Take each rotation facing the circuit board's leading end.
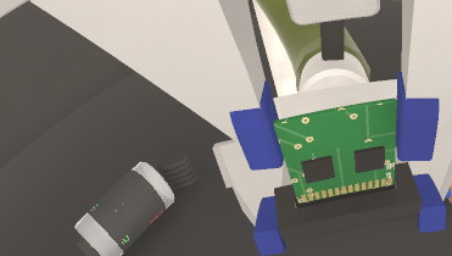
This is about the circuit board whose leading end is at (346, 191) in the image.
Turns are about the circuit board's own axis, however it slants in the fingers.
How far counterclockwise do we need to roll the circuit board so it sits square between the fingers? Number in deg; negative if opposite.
10.3
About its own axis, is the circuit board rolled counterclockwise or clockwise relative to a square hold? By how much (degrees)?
clockwise, 10.3 deg
